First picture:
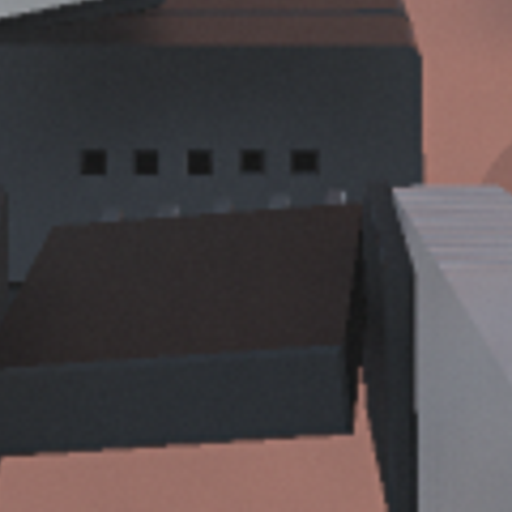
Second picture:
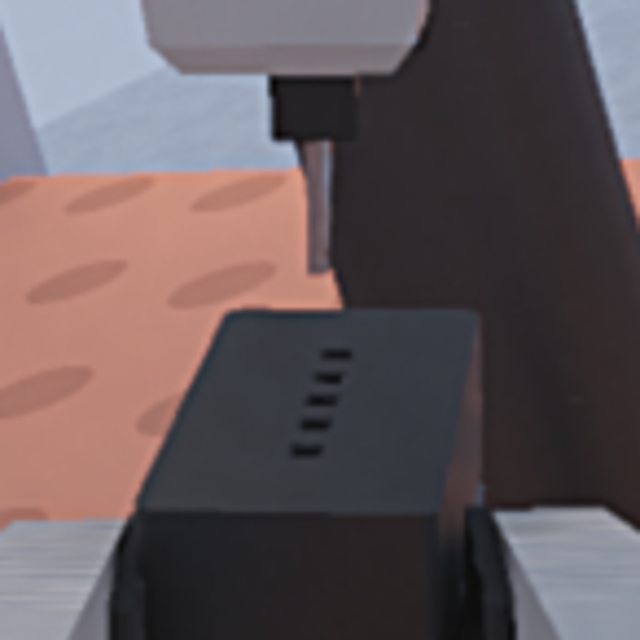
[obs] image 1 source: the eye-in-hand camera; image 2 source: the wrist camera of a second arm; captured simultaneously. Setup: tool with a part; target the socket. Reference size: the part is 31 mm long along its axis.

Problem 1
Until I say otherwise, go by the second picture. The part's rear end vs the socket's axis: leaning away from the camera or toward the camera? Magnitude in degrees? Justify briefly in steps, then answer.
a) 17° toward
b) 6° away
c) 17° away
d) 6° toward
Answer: If it were straight, the part would be seen about 73° from end-on
It's seen about 67° from end-on
Its rear end leans 73 - 67 = 6° toward the camera, so its tip points away from the camera
=> d
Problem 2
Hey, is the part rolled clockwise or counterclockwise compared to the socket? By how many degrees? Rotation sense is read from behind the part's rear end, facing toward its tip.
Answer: 6° counterclockwise
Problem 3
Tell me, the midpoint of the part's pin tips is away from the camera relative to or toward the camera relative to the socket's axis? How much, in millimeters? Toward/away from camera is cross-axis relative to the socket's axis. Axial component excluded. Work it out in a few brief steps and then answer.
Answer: The second picture: tip at (320, 219), socket at (321, 399)
The first picture: tip at (225, 206), socket at (198, 163)
Let g be the gap along the axis, d the offset away from the second picture's camera, and s the offset to the right in the second picture
s ≈ 0.3 mm
In the second picture it looks 9.7 mm out along the axis: 0.93 g + 0.36 d = 9.7
In the first picture it looks 1.8 mm across the axis (right is positive): 0.98 d + 0.21 s = 1.8
Solving: g = 9.7 mm, d = 1.8 mm
=> 1.8 mm away
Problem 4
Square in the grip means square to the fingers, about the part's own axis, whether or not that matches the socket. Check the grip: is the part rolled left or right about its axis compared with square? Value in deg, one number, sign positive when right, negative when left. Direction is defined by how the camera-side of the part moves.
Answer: 6
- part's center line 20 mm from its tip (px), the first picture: (188, 324)
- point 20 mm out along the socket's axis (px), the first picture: (192, 258)
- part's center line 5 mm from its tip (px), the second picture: (318, 134)
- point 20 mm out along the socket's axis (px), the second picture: (308, 45)
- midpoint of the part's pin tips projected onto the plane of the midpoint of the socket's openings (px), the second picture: (326, 387)
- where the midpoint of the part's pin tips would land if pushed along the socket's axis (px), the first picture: (226, 163)
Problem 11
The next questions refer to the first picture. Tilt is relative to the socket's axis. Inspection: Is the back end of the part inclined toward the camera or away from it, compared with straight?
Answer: The back end is inclined 2° away from the camera.
